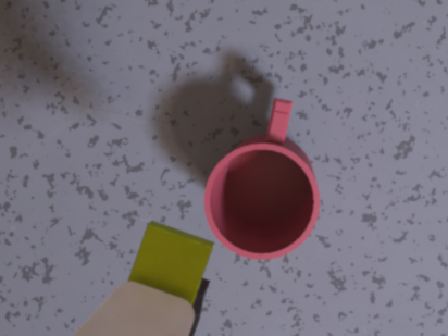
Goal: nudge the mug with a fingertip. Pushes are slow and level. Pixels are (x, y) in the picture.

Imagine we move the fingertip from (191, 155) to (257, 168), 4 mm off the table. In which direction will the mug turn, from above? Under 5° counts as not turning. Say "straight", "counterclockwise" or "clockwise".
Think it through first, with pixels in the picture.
In the picture, it goes mostly right.
The center of mass is at (267, 179). Projected to the push's height, it's at (269, 173).
The push's line passes through the center of mass.
Pushing right, through the center of mass, slides it with almost no turn.
Answer: straight
